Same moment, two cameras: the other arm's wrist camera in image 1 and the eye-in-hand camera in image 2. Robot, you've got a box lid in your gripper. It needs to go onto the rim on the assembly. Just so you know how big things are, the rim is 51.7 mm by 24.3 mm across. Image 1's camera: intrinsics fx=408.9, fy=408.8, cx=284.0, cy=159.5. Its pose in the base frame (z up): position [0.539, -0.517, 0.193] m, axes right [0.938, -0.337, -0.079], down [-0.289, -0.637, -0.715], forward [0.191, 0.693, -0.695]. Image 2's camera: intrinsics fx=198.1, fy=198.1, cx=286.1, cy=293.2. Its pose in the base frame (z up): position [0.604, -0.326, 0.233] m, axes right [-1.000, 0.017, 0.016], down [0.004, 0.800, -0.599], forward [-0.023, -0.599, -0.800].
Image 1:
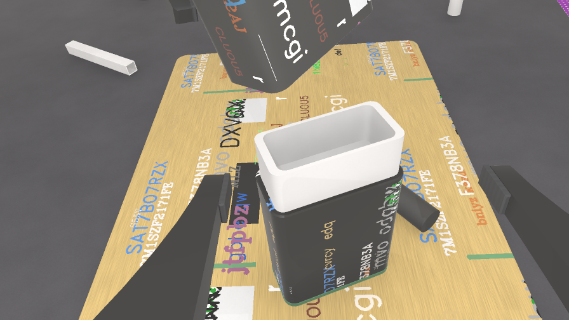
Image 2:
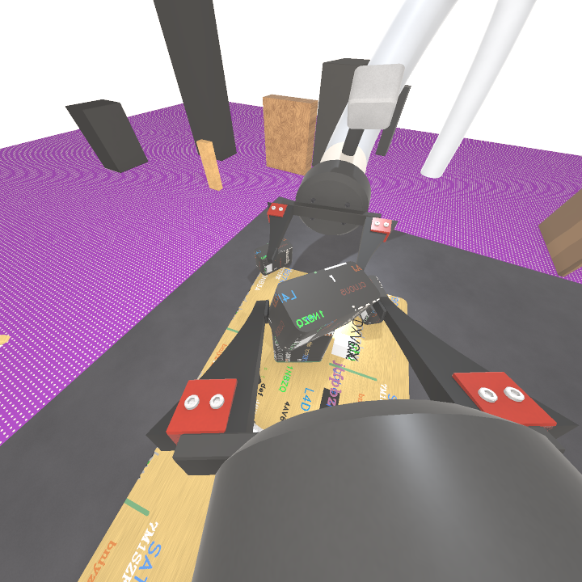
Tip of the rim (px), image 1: (328,135)
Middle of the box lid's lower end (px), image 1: (302,43)
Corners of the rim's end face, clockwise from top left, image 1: (251,135), (375,99), (408,135), (272,178)
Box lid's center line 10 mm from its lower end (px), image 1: (294,17)
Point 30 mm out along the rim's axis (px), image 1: (328,63)
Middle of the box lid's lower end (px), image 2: (310,317)
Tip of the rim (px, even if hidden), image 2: (304,310)
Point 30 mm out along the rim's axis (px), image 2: (308,287)
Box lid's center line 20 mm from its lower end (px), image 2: (322,303)
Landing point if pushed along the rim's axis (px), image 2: (306,334)
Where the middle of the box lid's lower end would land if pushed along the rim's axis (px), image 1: (305,103)
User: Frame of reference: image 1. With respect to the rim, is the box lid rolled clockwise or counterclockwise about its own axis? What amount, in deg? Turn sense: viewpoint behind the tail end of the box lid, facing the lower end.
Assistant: 27 deg counterclockwise
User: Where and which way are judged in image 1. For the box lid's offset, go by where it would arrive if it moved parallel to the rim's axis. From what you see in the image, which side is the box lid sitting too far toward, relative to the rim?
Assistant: The left
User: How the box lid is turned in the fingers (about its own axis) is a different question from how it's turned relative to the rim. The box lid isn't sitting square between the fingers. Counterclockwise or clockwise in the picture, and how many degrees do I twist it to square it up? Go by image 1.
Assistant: Clockwise, 26°
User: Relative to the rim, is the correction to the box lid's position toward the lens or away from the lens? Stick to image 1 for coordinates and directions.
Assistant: Toward the lens
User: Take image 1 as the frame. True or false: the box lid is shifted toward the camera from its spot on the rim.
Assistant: False
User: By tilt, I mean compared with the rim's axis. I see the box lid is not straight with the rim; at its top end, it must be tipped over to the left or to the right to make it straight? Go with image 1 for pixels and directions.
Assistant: It must be tipped to the right.
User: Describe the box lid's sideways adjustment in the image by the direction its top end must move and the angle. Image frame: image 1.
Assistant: Right, 14°
